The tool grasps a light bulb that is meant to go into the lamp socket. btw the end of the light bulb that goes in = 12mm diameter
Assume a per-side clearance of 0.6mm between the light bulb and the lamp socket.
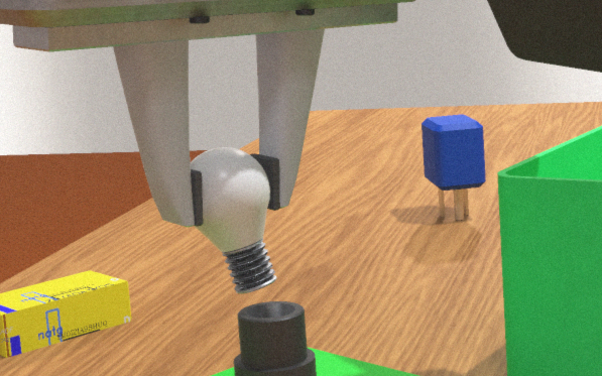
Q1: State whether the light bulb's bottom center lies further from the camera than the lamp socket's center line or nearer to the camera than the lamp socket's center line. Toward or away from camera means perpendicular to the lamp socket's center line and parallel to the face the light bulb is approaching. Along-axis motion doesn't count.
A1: Further

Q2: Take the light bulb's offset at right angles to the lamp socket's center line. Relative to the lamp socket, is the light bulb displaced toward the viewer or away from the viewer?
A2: Away from the viewer

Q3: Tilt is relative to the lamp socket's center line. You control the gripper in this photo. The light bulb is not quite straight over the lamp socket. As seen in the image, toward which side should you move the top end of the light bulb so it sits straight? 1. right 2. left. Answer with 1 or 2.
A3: 1

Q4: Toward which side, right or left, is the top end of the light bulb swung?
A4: left

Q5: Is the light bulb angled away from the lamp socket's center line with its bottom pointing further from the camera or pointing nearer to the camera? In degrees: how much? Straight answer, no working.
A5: Nearer, 3.5°

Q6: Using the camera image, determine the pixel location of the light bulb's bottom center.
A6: [256, 286]

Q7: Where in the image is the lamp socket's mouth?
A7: [270, 310]

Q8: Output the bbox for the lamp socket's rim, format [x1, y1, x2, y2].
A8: [246, 303, 295, 318]

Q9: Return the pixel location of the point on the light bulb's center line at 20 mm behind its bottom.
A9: [232, 215]

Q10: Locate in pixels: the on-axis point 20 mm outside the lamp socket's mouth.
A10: [265, 236]

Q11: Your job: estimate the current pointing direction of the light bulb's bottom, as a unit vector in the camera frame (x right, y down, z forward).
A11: [0.32, 0.94, 0.10]

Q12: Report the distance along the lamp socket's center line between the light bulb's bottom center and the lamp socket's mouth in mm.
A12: 6 mm

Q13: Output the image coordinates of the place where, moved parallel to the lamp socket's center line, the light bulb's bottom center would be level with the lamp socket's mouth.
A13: [258, 307]
